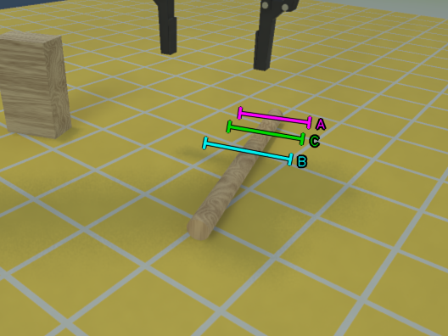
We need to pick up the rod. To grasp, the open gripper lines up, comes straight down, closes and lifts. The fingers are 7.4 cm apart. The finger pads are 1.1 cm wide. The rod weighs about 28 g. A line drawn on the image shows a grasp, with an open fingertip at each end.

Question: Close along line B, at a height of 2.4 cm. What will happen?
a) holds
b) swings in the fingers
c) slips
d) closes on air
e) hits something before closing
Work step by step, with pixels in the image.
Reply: Open fingertips: [205, 142] and [290, 159]
Way in: clear.
Between the pads: nothing. They close 0.7 cm short of it.
Answer: d
